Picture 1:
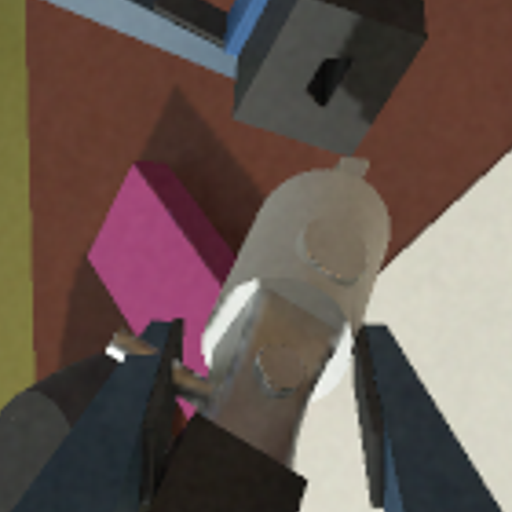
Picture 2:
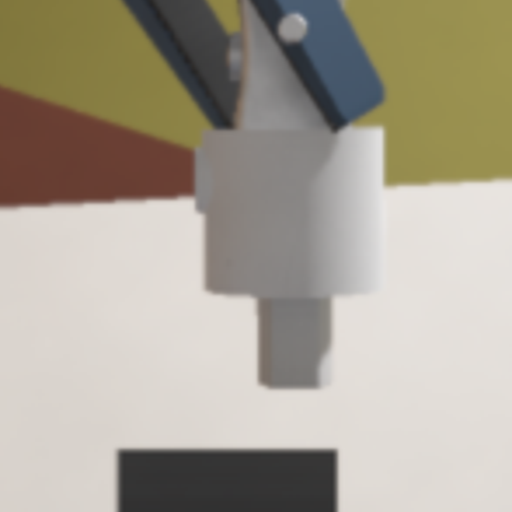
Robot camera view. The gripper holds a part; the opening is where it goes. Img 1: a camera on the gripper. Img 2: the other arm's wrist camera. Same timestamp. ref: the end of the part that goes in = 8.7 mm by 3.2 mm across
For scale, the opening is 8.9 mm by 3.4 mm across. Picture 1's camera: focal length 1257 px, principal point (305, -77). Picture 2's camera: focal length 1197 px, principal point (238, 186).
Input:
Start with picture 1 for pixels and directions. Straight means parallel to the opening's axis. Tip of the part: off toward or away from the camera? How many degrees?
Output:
Away, 8°
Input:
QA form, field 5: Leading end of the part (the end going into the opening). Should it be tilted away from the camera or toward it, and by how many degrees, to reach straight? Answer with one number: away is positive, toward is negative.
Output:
-8°
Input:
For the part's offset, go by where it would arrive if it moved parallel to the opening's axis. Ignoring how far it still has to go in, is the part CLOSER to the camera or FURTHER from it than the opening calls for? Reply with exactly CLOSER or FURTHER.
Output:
FURTHER
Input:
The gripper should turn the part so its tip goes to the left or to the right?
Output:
So the tip goes to the left.
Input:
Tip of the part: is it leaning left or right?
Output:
Right.
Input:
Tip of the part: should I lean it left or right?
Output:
Left.
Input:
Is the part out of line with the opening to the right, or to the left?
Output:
right
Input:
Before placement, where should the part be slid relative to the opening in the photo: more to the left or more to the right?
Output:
It should be slid more to the left.
